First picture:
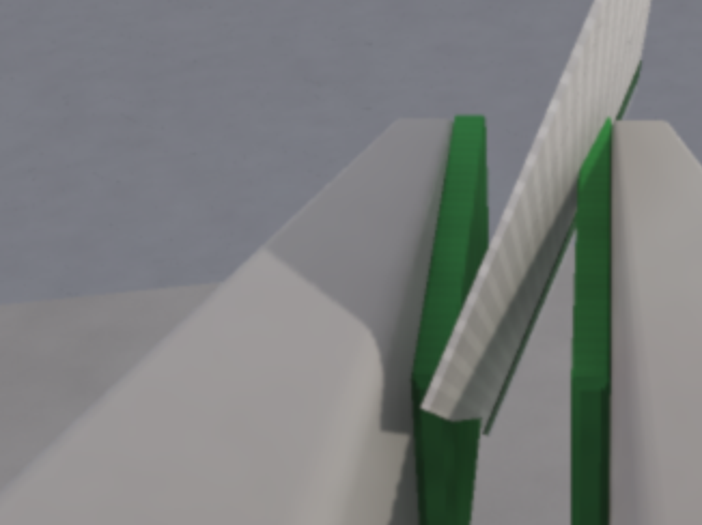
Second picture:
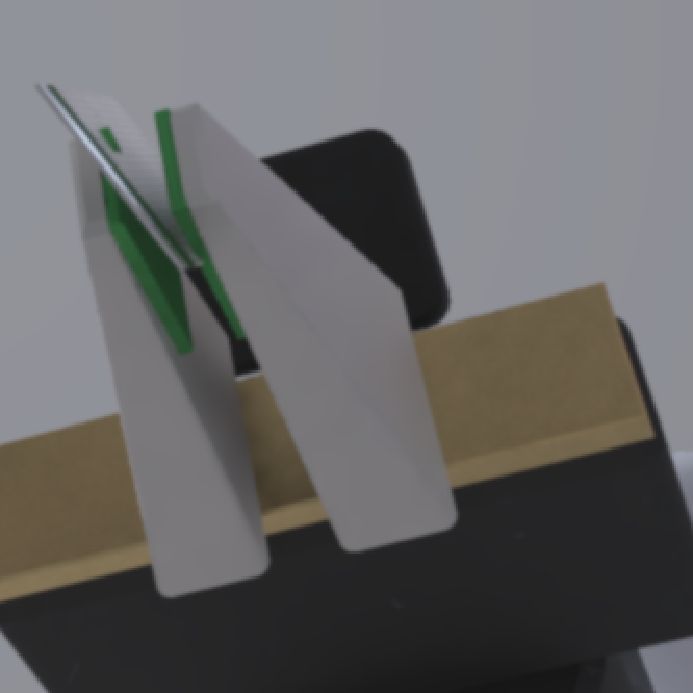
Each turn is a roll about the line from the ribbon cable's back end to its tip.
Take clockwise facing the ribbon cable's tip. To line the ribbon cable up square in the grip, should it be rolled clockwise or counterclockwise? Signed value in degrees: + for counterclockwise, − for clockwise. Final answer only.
-21.9

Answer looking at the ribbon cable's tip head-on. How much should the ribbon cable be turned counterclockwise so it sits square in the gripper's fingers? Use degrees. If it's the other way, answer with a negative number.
-21.9
